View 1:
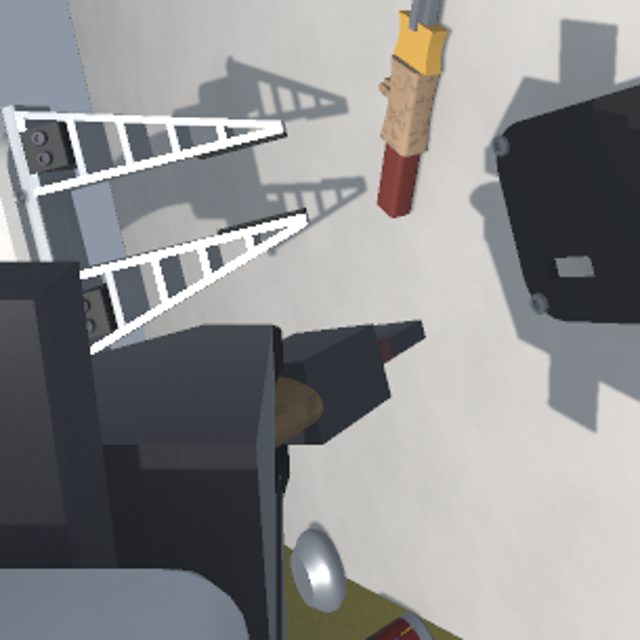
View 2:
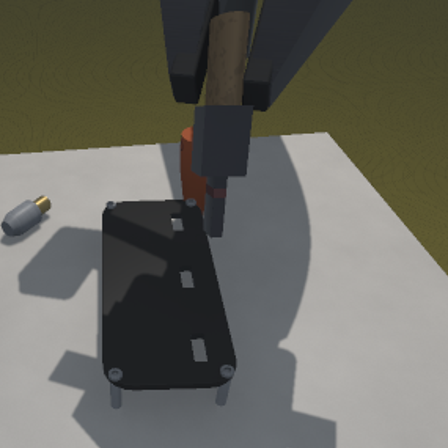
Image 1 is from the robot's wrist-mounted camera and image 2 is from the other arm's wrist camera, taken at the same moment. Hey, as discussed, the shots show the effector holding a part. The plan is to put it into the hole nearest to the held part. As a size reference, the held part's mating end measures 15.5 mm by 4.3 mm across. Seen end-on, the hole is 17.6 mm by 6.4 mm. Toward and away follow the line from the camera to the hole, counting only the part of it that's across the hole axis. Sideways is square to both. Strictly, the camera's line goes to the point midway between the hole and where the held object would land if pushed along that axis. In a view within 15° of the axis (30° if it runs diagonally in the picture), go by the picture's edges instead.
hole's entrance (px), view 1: [569, 268]
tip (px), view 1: [398, 331]
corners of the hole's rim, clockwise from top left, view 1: [545, 258], [589, 256], [595, 279], [550, 280]
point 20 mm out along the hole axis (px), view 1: [517, 289]
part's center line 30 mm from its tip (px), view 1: [310, 381]
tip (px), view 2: [212, 233]
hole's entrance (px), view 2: [199, 347]
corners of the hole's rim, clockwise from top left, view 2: [190, 333], [204, 333], [209, 361], [194, 362]
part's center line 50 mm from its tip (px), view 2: [225, 74]
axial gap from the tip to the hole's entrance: 58 mm
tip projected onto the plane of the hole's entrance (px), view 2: [196, 345]
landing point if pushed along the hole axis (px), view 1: [572, 264]
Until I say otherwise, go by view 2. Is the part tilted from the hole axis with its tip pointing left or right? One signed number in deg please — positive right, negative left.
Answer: 3
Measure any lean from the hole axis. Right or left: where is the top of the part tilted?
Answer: left
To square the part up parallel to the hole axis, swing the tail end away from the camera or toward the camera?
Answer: toward
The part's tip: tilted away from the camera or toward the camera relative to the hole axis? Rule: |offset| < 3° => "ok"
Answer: toward
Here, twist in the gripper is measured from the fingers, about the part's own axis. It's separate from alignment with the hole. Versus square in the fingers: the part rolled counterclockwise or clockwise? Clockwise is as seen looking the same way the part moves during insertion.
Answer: counterclockwise
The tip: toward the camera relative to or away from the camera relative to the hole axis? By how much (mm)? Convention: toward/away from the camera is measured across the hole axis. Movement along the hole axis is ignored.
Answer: away, 1 mm
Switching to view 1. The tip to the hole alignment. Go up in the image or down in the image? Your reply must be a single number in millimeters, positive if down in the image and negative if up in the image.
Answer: 1
